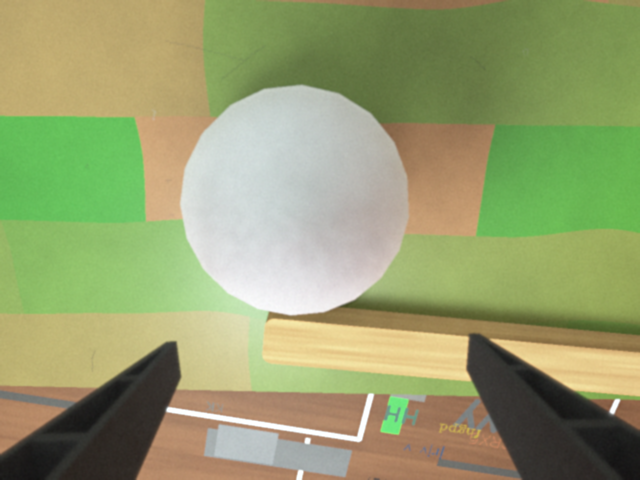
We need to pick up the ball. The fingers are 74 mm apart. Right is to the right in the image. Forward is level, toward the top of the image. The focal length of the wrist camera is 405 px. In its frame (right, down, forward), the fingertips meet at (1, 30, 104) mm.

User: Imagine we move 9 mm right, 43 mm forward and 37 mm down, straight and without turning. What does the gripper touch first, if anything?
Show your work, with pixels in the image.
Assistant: Path of the gripper's tip: (323, 355) to (351, 170)
Height above the table: 79 mm to 41 mm
After 27 mm, a finger hits the ball at (204, 247).
Answer: The ball
